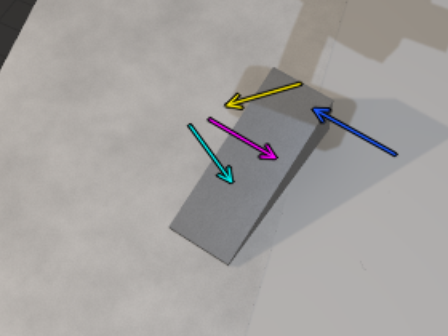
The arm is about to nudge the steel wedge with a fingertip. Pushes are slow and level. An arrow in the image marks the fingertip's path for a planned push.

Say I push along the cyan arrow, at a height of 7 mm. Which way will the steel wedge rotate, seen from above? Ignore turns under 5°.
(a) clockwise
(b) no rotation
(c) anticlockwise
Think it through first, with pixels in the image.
The push goes from (189, 125) to (231, 181).
In the image, it goes mostly down.
The center of mass is at (266, 149). Projected to the push's height, it's at (265, 153).
The push's line passes left of the center of mass.
Pushing down, left of the center of mass, turns it counterclockwise.
Answer: c
